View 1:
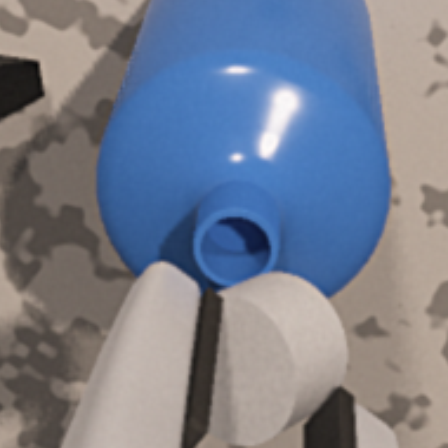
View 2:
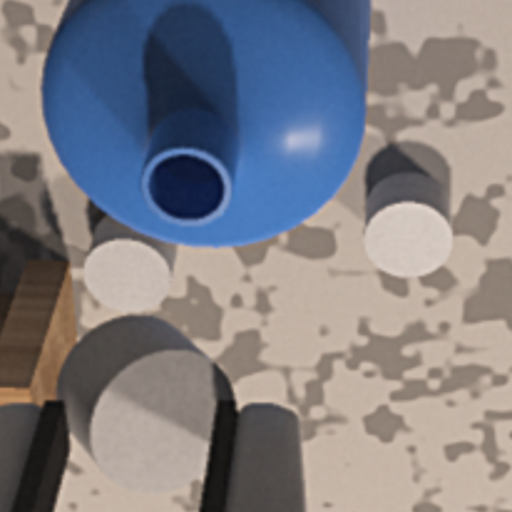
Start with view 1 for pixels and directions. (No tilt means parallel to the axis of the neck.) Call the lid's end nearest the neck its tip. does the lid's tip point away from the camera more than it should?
yes
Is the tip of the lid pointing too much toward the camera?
No
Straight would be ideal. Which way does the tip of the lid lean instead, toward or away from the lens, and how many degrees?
Away from the lens, 9°
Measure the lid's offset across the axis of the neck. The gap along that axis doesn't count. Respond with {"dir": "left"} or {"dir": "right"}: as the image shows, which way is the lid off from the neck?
{"dir": "right"}
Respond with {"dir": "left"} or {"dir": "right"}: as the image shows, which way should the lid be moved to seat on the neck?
{"dir": "left"}
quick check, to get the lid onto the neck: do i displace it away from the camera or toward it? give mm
away from the camera, 3.8 mm
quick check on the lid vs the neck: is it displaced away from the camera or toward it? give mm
toward the camera, 3.8 mm
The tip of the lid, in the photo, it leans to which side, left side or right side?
right
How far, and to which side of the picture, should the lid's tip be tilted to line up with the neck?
31° to the left
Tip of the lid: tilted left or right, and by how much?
Right by 31°
